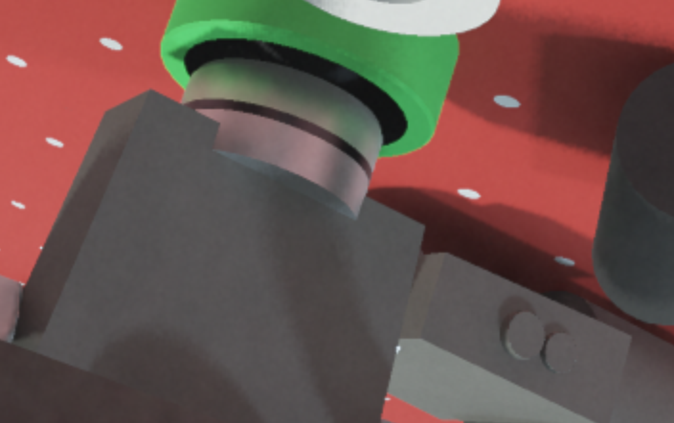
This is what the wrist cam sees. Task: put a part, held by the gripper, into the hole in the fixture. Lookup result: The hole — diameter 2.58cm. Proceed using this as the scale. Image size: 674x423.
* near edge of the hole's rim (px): [309, 52]
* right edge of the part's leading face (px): [378, 136]
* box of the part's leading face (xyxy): [196, 58, 379, 148]
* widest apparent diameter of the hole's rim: 234 px
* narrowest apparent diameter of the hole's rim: 86 px
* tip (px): [287, 105]
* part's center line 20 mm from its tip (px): [231, 270]
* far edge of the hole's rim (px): [281, 133]
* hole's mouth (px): [294, 96]
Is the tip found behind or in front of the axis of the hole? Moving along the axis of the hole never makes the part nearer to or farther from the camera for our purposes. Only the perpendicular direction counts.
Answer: behind
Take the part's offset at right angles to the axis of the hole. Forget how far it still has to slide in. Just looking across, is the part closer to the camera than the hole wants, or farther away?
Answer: farther away
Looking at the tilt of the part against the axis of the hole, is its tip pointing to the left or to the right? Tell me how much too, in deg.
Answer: 0°
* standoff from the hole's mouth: 0 mm
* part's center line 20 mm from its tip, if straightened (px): [231, 270]
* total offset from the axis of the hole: 2 mm
